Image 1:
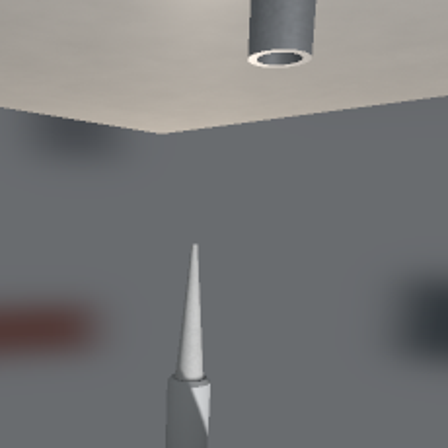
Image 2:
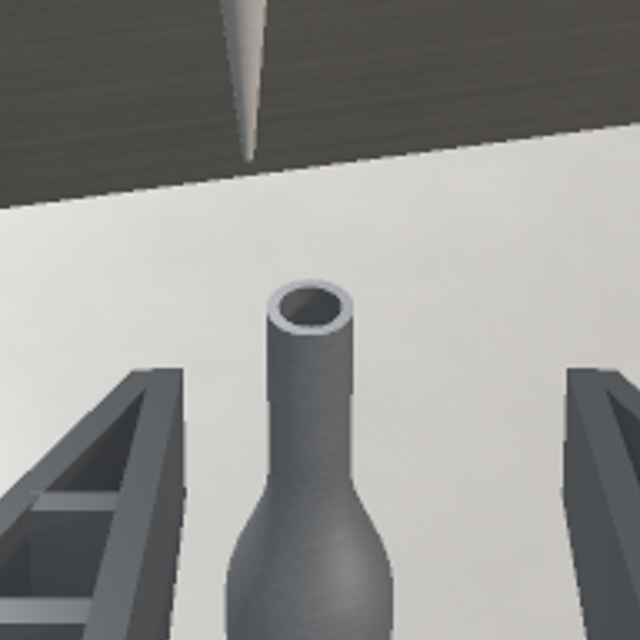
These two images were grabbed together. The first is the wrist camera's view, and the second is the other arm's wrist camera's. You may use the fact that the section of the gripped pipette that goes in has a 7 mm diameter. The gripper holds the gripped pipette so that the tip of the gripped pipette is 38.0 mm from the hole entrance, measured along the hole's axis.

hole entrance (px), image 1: (279, 59)
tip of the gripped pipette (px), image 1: (194, 244)
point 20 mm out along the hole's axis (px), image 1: (273, 161)
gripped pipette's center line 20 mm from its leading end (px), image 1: (191, 329)
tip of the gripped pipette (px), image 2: (248, 158)
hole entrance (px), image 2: (310, 306)
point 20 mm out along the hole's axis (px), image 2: (310, 200)
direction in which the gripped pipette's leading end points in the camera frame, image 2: [0.00, 0.85, 0.53]
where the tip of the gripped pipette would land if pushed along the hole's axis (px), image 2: (251, 372)
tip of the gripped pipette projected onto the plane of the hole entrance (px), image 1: (198, 58)
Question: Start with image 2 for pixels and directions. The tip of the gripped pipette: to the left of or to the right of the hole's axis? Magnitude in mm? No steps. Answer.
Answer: left, 8.6 mm
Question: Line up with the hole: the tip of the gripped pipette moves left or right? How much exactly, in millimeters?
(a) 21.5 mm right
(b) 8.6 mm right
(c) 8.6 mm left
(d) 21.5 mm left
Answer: b
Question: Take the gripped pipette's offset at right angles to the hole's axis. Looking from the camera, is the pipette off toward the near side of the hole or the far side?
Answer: Near side
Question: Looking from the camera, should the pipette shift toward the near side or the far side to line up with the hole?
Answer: Far side
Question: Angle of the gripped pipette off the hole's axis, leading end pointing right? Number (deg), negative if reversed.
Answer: +0.6
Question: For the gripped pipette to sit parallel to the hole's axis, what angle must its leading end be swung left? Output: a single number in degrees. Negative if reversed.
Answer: +0.6
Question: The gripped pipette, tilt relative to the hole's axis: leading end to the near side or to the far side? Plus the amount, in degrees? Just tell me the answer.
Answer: far side, 0.9 degrees
